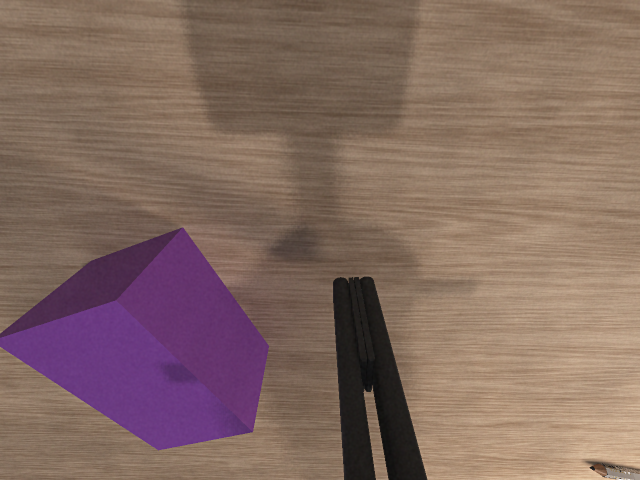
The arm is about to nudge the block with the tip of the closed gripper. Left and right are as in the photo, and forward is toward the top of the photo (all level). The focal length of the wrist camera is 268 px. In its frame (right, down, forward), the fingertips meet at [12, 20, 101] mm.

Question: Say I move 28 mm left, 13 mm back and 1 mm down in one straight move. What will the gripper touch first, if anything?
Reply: Nothing

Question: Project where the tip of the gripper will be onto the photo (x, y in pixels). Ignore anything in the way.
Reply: [280, 313]

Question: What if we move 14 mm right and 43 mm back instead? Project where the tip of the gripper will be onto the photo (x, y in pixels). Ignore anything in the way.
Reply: [377, 362]

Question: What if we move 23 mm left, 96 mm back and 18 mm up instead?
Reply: [298, 459]
